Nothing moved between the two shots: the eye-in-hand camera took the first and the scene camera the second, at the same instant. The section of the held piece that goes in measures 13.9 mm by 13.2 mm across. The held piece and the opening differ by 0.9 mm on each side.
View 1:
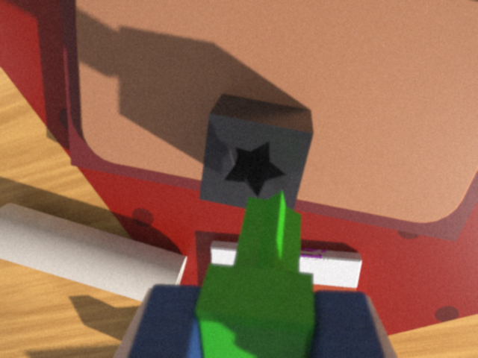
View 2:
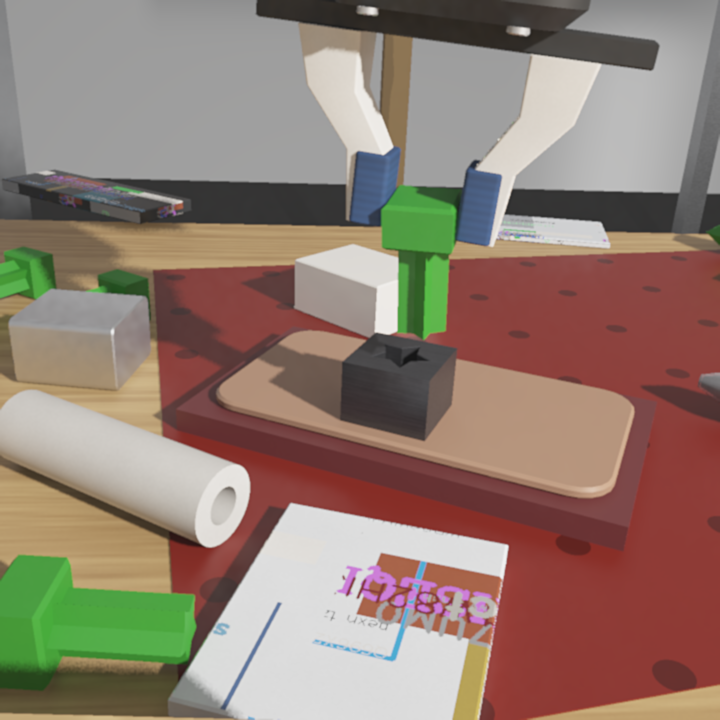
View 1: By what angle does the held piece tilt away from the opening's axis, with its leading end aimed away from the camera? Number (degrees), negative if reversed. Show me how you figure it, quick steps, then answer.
If it were straight, the held piece would be seen about 32° from end-on
It's seen about 39° from end-on
Its rear end leans 39 - 32 = 7° away from the camera, so its leading end points toward the camera
So: -7

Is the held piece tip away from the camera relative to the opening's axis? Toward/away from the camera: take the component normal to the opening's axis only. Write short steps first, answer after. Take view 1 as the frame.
View 1: leading end at (271, 212), opening at (252, 168)
View 2: leading end at (420, 328), opening at (401, 354)
Let g be the gap along the axis, d the offset away from view 1's camera, and s the offset to the right in view 1
s ≈ 6.7 mm
In view 1 it looks 9.6 mm out along the axis: 0.44 g + 0.89 d - 0.06 s = 9.6
In view 2 it looks 7.9 mm out along the axis: 0.92 g - 0.39 d - 0.12 s = 7.9
Solving: g = 11.8 mm, d = 5.4 mm
So: yes

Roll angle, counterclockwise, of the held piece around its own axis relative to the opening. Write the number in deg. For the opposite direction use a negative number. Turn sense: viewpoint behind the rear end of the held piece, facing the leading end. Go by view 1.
9
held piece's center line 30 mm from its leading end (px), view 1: (258, 312)
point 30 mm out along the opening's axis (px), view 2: (407, 258)
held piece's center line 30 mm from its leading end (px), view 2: (423, 229)
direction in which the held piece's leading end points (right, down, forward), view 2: [0.01, 0.87, 0.50]
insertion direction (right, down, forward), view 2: [-0.04, 0.91, 0.41]
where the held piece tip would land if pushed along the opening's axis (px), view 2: (417, 365)
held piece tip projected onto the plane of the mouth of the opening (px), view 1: (274, 189)
